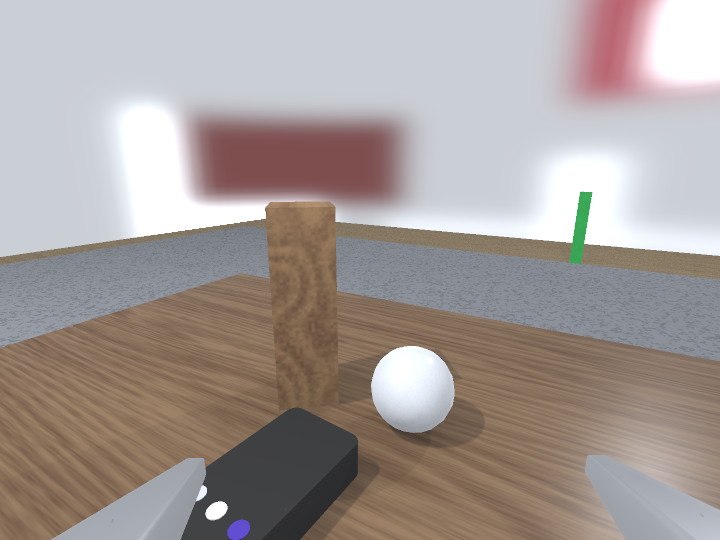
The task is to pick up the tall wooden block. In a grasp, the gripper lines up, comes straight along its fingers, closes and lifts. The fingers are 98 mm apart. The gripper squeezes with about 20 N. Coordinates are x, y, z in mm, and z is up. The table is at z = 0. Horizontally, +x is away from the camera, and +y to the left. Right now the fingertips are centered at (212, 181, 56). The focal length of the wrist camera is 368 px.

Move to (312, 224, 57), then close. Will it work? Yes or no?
No

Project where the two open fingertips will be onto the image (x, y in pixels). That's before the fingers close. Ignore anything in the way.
(200, 314) and (390, 313)

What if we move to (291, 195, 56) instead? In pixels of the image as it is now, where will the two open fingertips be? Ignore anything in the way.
(243, 333) and (455, 332)

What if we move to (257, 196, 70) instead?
(209, 339) and (479, 337)

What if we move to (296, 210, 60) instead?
(214, 321) and (422, 320)
